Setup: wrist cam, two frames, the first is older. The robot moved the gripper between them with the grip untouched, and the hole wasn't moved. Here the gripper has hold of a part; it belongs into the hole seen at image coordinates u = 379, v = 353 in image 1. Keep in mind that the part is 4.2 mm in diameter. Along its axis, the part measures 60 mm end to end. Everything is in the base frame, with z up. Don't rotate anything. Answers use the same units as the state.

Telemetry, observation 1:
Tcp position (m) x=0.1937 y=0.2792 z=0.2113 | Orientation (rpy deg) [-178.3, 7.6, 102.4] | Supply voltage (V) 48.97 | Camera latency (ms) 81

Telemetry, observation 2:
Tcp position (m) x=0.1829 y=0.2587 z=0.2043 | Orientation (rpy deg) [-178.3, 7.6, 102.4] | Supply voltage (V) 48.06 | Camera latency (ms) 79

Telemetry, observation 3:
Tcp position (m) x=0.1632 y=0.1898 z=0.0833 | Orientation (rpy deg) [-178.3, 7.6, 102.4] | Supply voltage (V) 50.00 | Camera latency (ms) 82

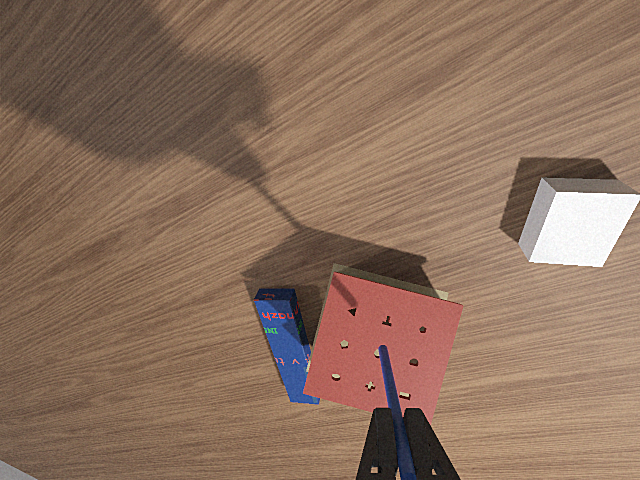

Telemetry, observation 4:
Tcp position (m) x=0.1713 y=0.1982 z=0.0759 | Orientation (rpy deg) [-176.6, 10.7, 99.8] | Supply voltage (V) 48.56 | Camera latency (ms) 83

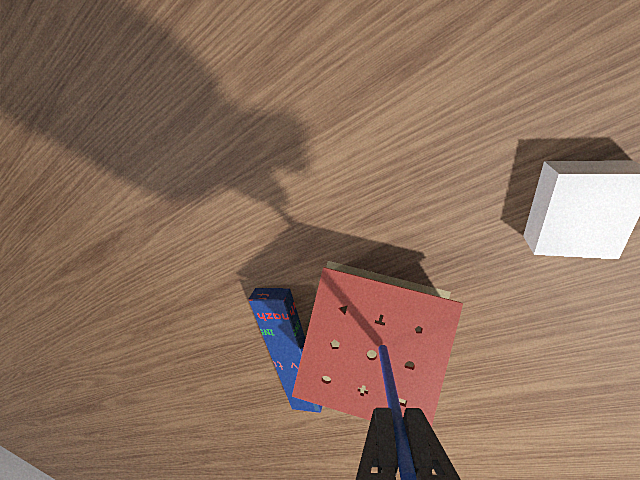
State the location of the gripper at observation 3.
x=0.1632 y=0.1898 z=0.0833

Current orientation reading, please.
[-176.6, 10.7, 99.8]
